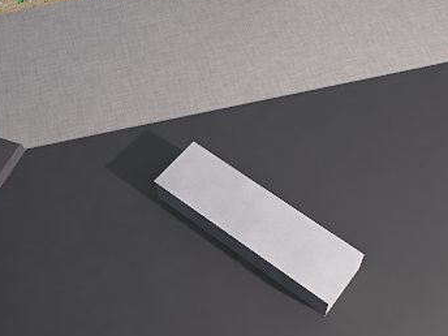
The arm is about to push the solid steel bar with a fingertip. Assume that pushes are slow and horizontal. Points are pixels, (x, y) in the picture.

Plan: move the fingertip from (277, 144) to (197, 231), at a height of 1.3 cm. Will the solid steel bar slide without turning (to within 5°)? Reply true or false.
false
